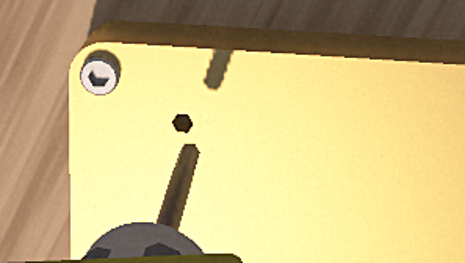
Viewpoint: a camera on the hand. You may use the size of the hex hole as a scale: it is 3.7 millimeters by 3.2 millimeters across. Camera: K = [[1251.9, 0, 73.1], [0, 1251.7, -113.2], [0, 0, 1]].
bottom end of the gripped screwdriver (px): x=189, y=151
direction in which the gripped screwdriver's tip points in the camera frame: [0.20, -0.14, 0.97]
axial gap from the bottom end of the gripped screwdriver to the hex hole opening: 11.4 mm
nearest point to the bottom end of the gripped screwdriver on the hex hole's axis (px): x=172, y=151
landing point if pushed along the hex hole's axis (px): x=199, y=123
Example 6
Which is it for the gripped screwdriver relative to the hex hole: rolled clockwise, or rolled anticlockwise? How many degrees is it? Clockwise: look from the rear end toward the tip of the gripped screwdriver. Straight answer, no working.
2° anticlockwise
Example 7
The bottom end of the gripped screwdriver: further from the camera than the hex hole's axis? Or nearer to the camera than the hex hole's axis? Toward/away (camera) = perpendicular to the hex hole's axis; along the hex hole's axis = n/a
nearer
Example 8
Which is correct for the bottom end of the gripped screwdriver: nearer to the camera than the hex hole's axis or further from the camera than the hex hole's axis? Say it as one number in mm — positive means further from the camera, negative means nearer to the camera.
-1.0
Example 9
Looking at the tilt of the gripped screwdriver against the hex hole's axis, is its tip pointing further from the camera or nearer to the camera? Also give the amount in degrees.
4° further
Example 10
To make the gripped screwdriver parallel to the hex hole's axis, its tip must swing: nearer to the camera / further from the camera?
nearer
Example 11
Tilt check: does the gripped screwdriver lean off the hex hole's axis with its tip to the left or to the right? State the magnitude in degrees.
0°
